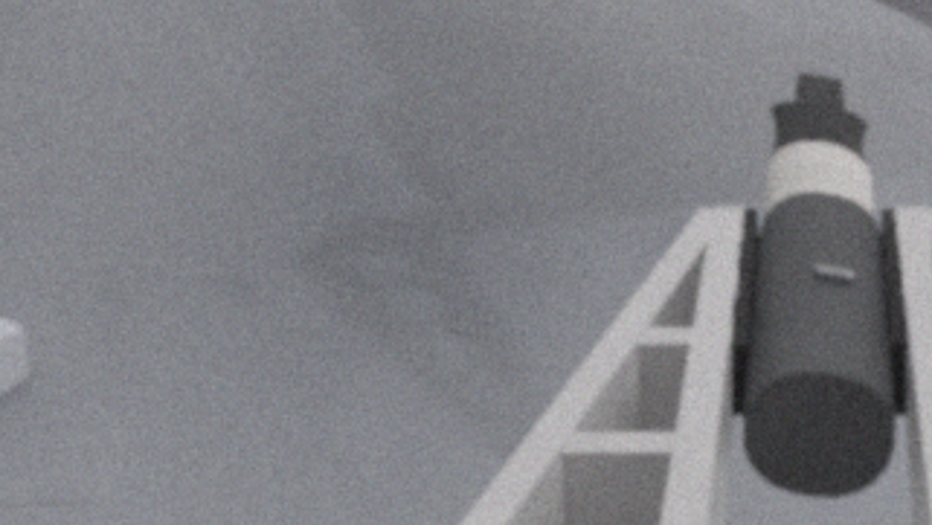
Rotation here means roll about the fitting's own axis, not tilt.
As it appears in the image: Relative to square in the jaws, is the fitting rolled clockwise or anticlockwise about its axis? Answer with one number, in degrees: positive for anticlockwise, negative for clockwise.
-11.4
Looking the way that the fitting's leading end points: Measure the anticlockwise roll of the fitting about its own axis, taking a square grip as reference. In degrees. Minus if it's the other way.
-11.4
